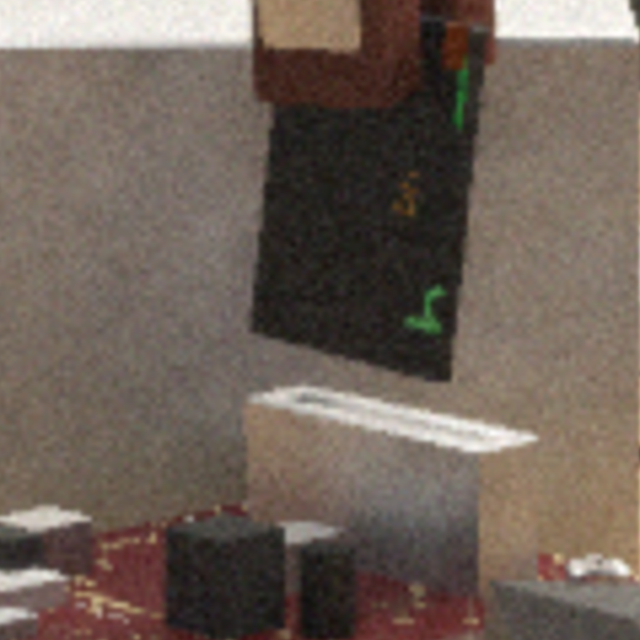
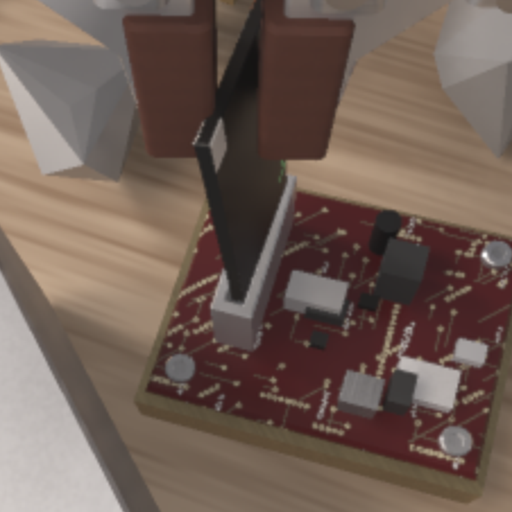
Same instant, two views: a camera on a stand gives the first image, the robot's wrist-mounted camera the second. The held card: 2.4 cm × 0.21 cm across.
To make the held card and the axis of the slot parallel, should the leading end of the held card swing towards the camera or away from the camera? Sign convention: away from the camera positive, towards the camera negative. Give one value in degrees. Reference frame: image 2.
4
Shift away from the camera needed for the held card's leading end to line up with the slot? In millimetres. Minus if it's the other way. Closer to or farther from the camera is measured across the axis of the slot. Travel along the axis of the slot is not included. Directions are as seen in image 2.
4
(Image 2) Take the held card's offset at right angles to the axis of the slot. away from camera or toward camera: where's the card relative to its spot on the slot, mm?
toward camera, 4 mm
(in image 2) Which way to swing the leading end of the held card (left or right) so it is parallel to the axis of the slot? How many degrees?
left, 6°
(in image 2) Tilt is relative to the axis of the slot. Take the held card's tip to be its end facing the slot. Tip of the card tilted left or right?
Right
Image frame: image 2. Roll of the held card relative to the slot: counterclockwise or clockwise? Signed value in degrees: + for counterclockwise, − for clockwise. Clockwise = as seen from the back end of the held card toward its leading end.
-1
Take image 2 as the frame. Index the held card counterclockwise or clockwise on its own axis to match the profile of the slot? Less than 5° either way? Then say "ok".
ok
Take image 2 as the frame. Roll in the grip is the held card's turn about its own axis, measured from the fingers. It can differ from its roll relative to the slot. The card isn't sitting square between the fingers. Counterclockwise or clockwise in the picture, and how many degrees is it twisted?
Clockwise, 17°
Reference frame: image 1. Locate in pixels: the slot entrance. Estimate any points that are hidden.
(389, 415)
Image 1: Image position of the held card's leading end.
(348, 357)
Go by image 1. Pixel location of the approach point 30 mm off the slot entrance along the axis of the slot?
(387, 86)
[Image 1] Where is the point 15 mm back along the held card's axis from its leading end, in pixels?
(365, 193)
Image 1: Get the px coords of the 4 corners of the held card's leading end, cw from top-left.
(248, 333), (265, 332), (450, 382), (433, 383)
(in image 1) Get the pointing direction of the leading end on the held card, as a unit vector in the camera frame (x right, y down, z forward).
[-0.09, 0.99, 0.12]
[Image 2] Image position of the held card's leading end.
(260, 240)
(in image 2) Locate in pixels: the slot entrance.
(254, 239)
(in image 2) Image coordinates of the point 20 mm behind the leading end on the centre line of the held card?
(246, 145)
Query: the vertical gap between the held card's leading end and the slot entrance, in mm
5 mm
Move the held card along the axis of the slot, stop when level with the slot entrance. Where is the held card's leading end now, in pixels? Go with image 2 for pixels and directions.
(260, 257)
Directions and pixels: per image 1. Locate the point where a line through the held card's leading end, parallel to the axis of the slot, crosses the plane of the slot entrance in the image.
(348, 412)
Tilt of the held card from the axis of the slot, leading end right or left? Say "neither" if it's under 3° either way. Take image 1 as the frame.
left
